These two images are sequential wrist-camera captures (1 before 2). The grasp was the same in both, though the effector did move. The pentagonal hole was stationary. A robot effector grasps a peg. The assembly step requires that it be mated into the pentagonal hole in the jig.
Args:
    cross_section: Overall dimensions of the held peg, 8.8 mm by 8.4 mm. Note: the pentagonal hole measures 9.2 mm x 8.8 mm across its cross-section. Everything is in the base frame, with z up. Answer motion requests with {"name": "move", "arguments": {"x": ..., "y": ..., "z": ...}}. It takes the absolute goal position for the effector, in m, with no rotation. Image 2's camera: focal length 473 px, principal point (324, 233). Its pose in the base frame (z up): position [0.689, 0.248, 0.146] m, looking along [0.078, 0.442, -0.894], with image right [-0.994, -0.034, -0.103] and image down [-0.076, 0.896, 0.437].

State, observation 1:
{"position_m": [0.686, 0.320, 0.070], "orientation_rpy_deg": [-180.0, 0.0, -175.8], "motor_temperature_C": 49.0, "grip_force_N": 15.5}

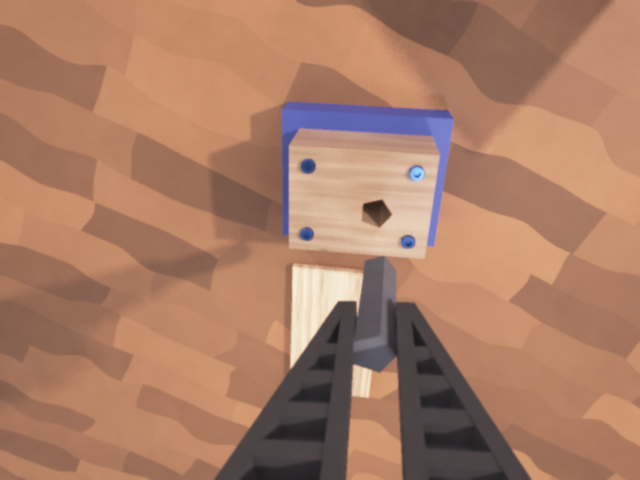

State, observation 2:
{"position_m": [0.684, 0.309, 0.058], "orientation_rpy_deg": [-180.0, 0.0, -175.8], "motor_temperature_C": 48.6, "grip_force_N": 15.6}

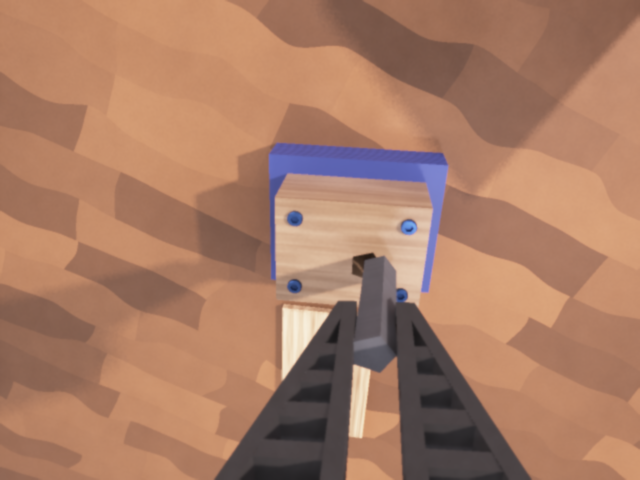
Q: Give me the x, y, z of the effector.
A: [0.684, 0.309, 0.058]

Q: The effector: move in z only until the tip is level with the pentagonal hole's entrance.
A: {"name": "move", "arguments": {"x": 0.684, "y": 0.309, "z": 0.054}}

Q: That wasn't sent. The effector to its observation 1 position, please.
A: {"name": "move", "arguments": {"x": 0.686, "y": 0.320, "z": 0.070}}
